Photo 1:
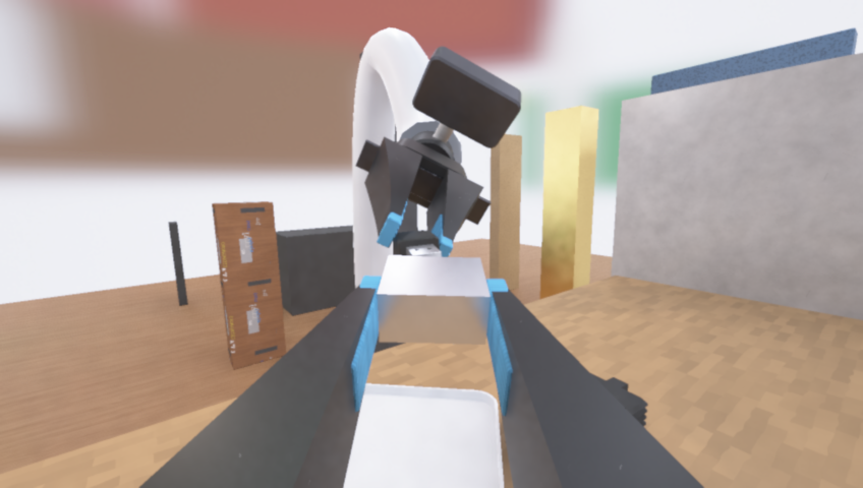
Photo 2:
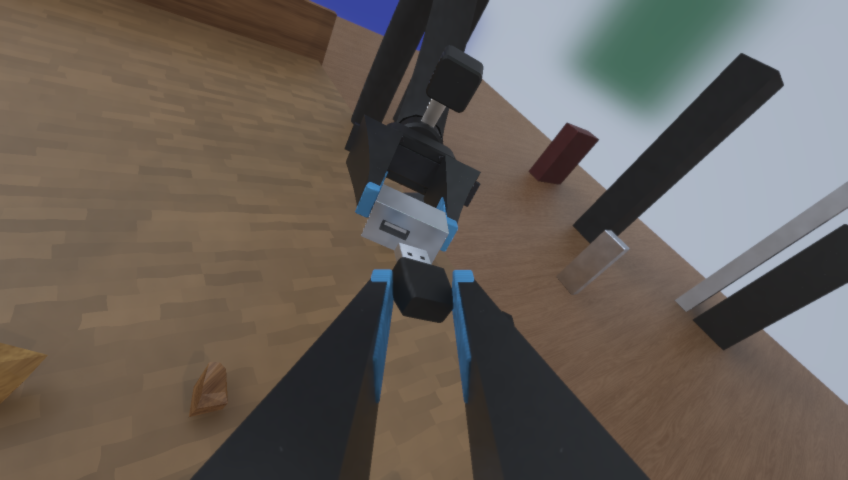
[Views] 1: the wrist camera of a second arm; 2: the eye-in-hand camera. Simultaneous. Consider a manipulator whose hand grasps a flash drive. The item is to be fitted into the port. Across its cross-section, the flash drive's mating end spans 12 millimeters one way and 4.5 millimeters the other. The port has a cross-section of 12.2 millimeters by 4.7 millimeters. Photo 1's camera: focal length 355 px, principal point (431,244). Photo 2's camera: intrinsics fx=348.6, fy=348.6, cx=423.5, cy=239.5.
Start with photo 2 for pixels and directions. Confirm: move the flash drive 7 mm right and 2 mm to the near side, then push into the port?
No. That move goes the wrong way. Swing the flash drive's back end 14 degrees left and 12 degrees to the near side, pivoting on its tip. Roll it 2 degrees counterclockwise, as seen from its back end. Shift the flash drive 7 mm left and 2 mm to the near side. Then guide it straight in.
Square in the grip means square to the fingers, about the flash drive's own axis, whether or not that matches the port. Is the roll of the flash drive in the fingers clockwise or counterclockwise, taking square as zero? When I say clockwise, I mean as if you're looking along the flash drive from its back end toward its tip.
Clockwise
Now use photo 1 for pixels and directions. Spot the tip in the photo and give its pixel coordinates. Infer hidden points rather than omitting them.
(427,258)
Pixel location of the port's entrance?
(446,277)
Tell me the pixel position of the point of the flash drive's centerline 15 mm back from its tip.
(418,248)
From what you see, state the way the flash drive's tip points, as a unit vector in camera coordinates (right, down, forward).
[0.28, 0.26, -0.92]
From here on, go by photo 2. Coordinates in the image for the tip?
(410,250)
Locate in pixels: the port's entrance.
(394,230)
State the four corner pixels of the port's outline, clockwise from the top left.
(383,219), (410,231), (405,240), (378,229)
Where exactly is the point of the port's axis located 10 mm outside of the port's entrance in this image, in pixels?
(392,239)
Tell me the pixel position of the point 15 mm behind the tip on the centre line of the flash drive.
(418,278)
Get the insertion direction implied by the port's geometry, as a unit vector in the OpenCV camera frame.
[0.00, -0.40, 0.92]
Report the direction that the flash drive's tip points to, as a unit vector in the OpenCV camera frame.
[-0.22, -0.60, 0.77]
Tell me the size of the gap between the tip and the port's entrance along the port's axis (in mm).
14
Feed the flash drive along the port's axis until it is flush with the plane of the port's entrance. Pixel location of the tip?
(411,236)
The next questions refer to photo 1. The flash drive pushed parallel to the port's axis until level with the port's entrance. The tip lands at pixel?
(426,275)
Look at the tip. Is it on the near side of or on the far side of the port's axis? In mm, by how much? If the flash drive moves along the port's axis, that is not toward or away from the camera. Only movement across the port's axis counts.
1 mm to the near side
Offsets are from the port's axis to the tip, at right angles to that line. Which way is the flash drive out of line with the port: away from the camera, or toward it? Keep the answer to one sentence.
It is out of line toward the camera.
